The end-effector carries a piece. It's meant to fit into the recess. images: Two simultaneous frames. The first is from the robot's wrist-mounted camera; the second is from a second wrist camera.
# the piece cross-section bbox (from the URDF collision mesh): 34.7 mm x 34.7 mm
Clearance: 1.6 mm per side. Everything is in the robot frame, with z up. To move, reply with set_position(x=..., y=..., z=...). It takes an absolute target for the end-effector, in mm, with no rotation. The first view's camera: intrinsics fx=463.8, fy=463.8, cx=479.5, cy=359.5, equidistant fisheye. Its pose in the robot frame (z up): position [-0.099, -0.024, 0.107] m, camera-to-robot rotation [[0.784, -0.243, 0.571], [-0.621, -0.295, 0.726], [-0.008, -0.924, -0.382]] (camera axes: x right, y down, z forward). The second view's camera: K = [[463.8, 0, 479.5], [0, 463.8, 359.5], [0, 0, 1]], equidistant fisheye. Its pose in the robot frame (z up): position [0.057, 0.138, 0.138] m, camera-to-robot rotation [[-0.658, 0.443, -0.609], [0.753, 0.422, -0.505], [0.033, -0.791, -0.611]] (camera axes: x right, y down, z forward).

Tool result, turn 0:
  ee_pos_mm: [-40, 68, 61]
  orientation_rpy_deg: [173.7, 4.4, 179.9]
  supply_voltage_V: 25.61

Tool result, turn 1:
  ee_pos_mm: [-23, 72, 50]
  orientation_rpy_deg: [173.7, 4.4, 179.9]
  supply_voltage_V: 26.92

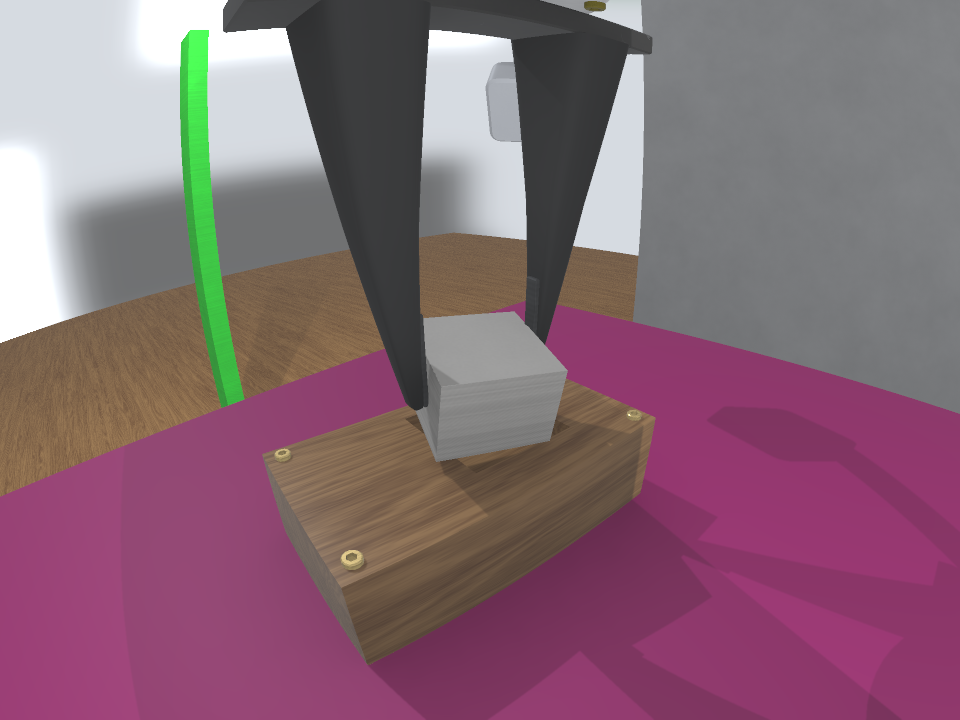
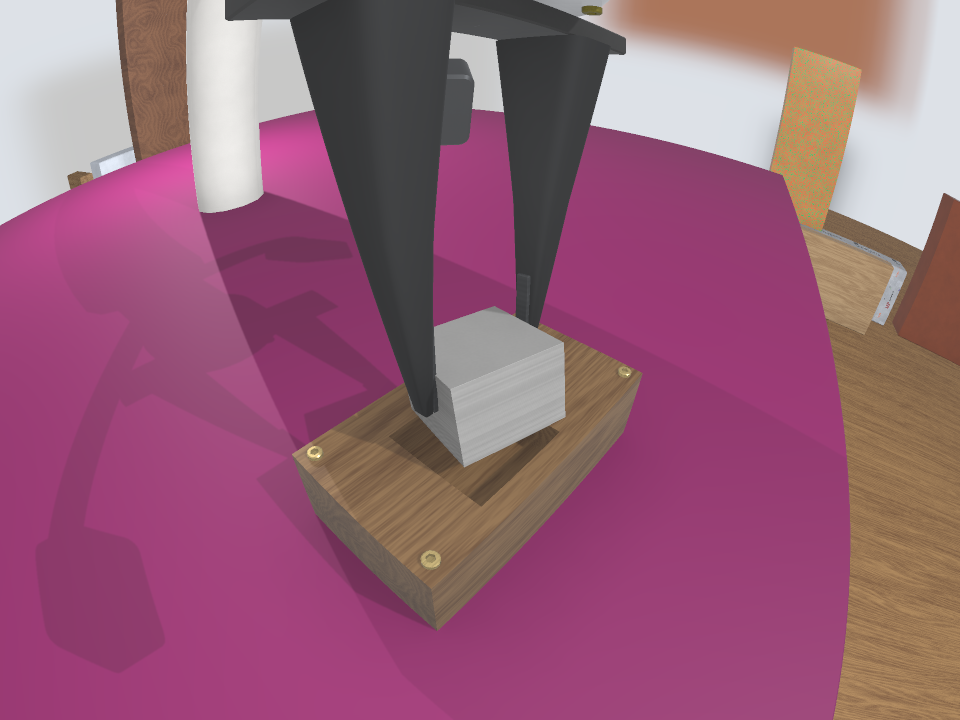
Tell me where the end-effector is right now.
[-23, 72, 50]
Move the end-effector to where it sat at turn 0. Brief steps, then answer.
Now at [-23, 72, 50]
Move by [-17, -4, 11]
x: -23 - 17 = -40
y: 72 - 4 = 68
z: 50 + 11 = 61
Answer: set_position(x=-40, y=68, z=61)
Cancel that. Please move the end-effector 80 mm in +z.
set_position(x=-23, y=72, z=130)
